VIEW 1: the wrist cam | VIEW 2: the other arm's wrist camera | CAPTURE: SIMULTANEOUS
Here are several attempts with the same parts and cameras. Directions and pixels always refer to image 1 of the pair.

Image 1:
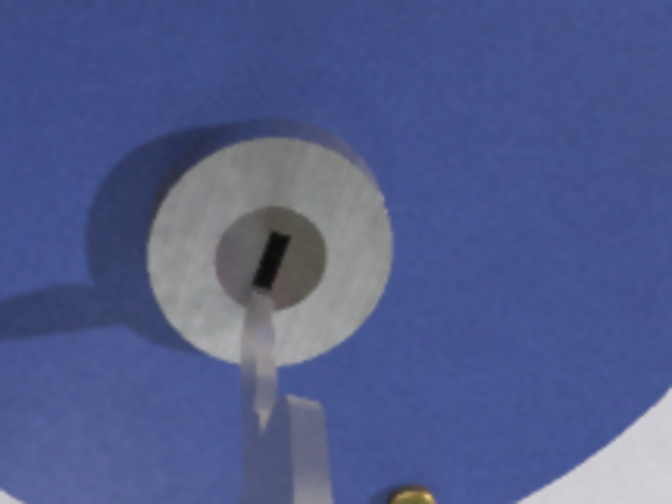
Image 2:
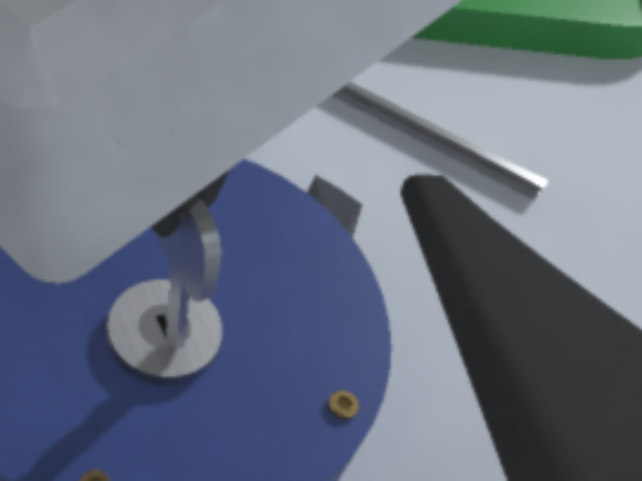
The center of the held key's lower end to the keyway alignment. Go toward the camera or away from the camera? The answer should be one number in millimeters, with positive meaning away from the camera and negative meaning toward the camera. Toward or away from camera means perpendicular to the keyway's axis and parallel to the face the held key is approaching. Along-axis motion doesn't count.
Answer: -4.6
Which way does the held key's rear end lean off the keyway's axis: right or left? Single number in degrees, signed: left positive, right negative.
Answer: 3
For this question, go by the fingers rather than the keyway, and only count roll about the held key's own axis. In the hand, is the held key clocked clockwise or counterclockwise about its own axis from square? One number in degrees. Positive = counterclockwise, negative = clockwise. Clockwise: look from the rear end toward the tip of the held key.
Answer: -18
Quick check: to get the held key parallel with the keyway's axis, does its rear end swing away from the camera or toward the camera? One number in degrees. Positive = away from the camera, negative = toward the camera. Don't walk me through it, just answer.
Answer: 2
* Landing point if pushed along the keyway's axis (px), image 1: [257, 301]
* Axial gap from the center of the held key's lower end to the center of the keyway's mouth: 0.2 mm

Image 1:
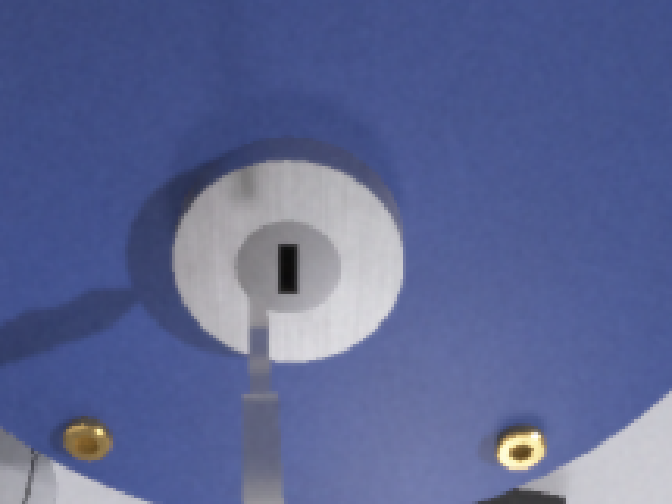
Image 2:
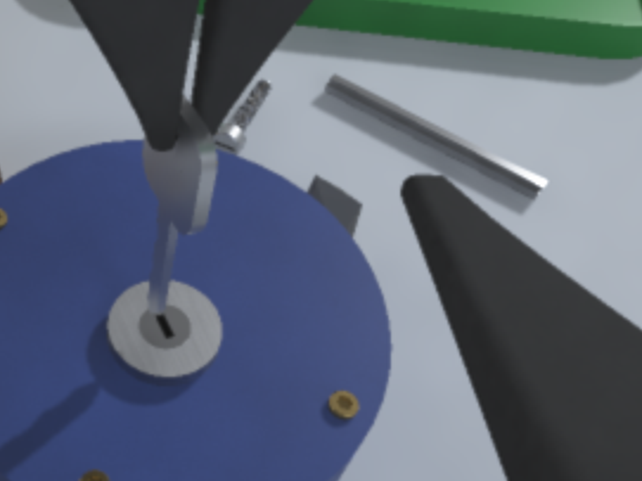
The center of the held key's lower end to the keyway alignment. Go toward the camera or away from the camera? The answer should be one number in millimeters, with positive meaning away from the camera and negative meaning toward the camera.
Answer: 0.6
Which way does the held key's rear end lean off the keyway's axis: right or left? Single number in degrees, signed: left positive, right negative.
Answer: -3
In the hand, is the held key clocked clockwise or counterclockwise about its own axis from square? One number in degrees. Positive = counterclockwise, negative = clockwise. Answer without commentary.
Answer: 0
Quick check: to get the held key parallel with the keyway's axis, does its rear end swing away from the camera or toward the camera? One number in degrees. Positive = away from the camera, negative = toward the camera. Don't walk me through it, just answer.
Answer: 7
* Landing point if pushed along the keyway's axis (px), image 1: [261, 261]
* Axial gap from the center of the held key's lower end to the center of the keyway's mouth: 7.6 mm

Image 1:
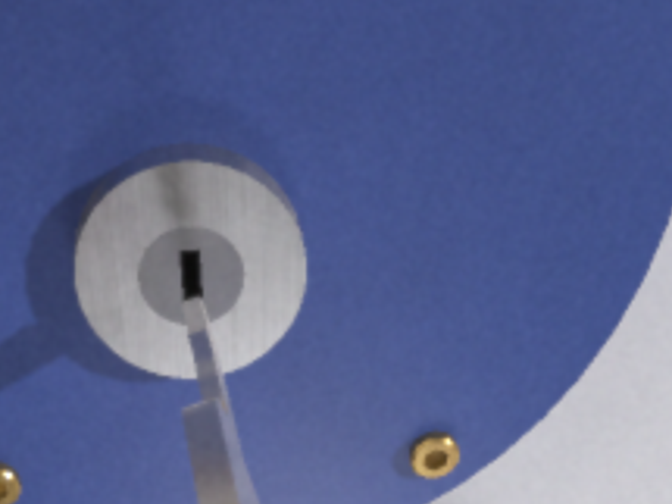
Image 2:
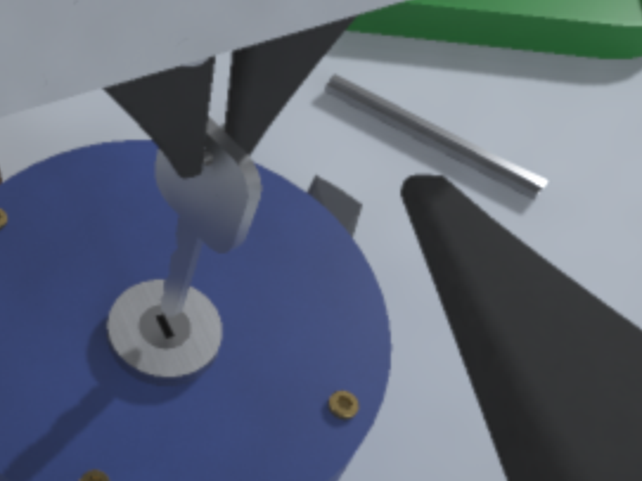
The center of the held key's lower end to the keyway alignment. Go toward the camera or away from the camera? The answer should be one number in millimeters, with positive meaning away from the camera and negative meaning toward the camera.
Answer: 0.0
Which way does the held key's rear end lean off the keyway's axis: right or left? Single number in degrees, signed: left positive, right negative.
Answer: -4
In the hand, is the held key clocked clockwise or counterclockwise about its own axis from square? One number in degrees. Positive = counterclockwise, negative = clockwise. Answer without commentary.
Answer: 15
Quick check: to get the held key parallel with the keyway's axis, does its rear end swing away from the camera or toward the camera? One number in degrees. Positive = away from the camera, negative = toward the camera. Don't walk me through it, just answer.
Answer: 0
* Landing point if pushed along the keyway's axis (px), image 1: [191, 277]
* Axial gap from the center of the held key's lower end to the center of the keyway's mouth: 6.7 mm

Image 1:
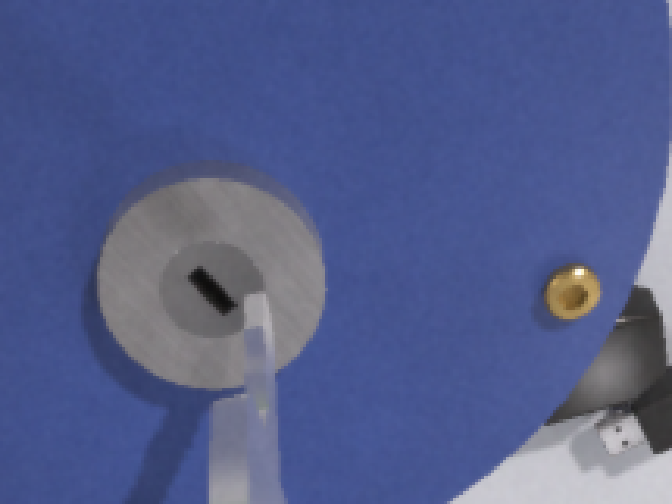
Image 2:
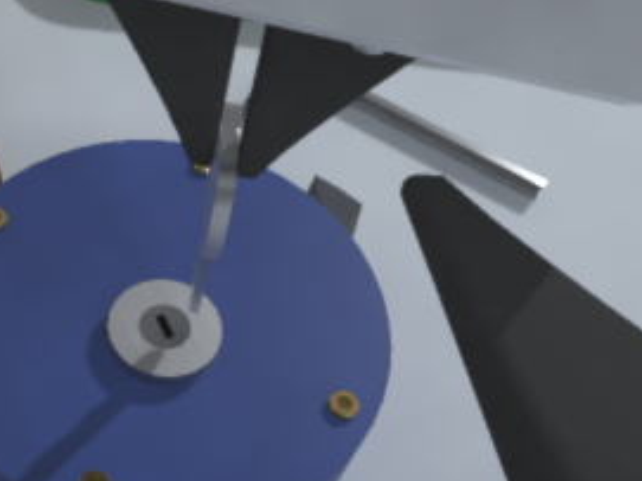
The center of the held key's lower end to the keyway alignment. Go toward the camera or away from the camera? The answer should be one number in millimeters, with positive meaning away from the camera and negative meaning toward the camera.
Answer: 2.7
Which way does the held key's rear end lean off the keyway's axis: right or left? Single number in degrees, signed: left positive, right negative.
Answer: 0
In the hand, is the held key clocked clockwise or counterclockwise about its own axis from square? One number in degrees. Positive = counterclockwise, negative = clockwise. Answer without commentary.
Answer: 13
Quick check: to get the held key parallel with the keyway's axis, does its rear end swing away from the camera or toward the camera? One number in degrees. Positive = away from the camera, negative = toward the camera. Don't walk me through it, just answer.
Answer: 0
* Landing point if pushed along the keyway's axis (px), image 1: [256, 270]
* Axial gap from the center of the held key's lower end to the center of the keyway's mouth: 7.2 mm

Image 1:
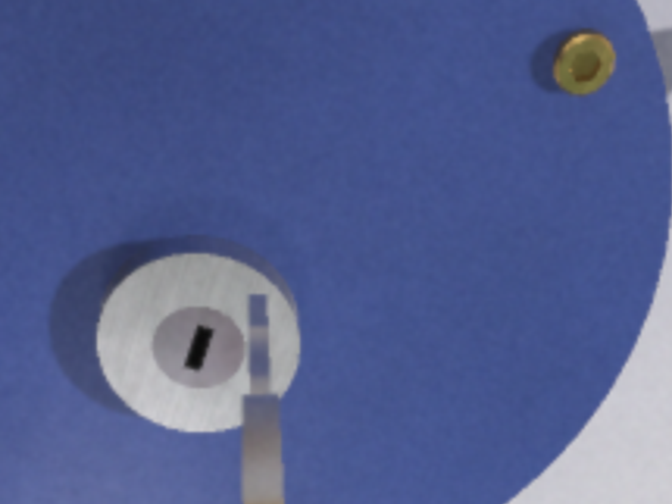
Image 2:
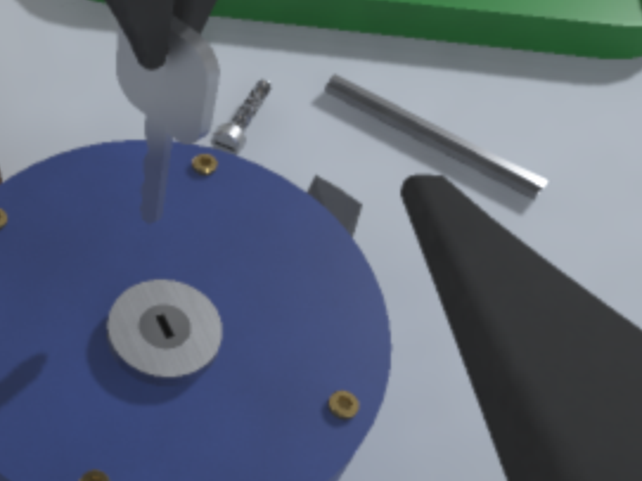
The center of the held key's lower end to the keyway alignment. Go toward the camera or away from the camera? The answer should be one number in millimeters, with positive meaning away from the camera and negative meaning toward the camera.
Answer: 17.5
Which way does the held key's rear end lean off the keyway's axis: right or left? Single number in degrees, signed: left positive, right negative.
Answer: 0
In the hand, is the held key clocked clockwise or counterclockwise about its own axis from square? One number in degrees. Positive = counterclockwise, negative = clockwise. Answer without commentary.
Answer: 0
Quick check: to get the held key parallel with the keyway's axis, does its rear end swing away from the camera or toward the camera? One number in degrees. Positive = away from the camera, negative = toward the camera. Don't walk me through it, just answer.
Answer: 1
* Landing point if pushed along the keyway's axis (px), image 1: [256, 225]
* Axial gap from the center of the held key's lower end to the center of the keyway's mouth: 17.9 mm

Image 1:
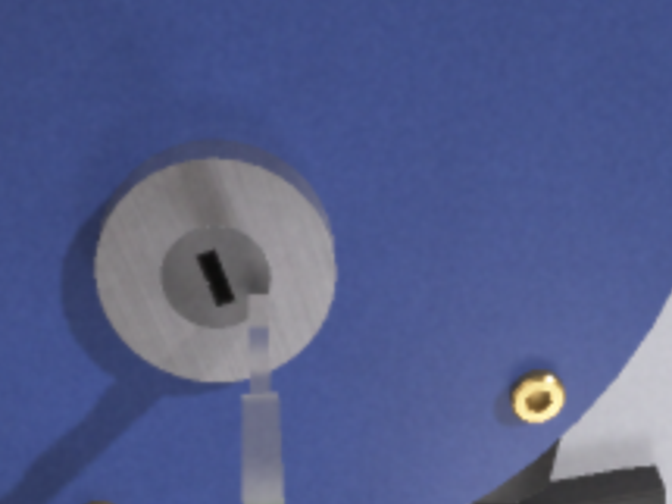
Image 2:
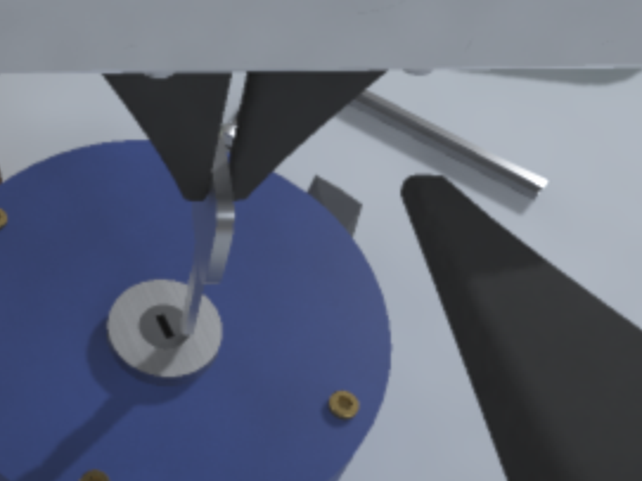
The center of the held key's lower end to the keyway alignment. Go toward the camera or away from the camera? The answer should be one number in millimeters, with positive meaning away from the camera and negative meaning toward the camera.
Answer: -1.9
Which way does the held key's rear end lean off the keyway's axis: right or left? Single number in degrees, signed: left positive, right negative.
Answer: 0
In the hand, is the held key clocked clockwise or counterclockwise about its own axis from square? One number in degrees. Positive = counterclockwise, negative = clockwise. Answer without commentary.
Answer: 0
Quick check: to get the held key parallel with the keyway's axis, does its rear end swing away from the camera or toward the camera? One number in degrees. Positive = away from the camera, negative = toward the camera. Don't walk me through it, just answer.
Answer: 0
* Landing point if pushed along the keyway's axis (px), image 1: [257, 294]
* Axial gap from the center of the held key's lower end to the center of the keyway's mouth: 1.7 mm
